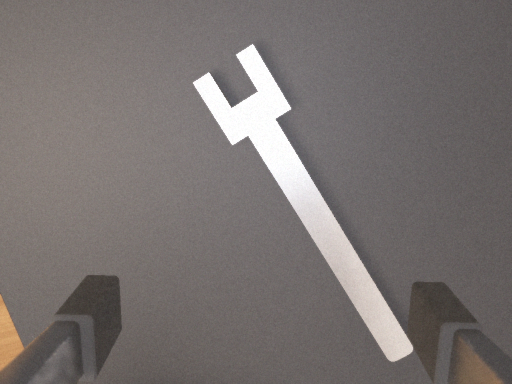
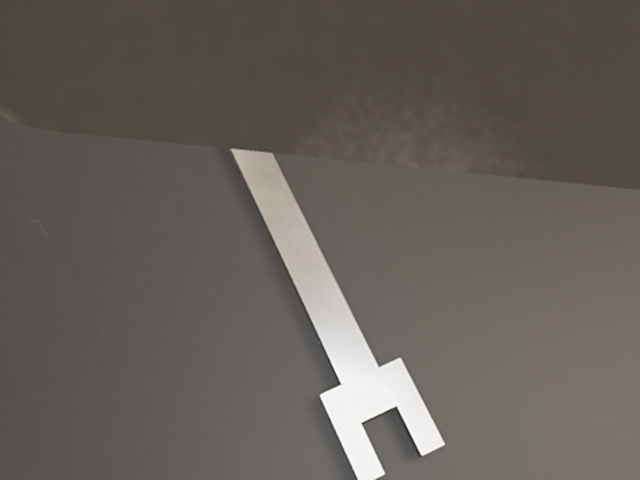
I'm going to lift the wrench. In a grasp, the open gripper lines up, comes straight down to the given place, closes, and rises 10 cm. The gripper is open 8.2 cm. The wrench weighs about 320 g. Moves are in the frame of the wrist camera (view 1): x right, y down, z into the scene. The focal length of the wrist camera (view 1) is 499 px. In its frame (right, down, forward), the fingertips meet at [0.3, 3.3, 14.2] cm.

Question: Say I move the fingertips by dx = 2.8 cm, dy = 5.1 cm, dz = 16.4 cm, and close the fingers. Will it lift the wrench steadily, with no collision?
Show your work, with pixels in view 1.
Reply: Open fingertips: [238, 326] and [371, 329]
Their height above the table: 0.7 cm
Way in: a finger hits the wrench at [375, 320].
Answer: No
